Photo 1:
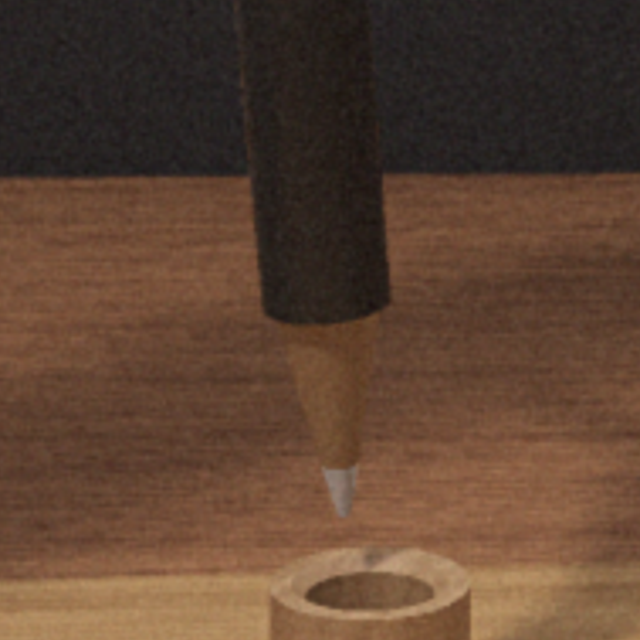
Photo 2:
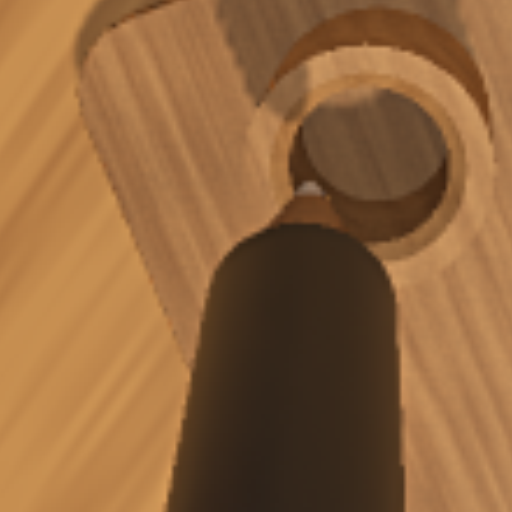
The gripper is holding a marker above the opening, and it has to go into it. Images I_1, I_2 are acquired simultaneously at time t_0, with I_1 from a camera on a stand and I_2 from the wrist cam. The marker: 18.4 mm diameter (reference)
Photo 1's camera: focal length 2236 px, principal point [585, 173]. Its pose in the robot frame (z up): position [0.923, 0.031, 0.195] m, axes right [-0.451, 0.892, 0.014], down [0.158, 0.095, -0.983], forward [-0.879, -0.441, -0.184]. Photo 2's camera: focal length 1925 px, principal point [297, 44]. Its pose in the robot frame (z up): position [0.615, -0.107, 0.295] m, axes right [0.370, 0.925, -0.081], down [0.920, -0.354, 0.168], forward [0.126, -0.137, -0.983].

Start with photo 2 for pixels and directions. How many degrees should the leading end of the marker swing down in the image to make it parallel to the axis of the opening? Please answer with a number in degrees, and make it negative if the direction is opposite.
7
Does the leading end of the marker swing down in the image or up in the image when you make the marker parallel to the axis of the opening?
down
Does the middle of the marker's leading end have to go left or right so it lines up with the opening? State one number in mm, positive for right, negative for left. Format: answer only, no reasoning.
6.1
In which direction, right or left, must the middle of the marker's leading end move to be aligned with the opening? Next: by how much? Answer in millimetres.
6.1 mm right
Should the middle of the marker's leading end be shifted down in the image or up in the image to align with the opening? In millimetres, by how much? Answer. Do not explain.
0.3 mm up
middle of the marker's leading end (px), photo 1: [344, 514]
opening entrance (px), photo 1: [370, 581]
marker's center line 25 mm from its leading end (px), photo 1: [330, 354]
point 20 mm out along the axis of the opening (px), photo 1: [369, 449]
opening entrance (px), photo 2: [368, 169]
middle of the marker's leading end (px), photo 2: [310, 188]
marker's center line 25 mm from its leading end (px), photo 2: [303, 278]
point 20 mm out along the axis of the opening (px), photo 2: [359, 213]
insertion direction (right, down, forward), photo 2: [0.08, -0.17, 0.98]
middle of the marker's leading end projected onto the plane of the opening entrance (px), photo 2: [316, 170]
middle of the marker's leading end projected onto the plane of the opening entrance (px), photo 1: [344, 570]
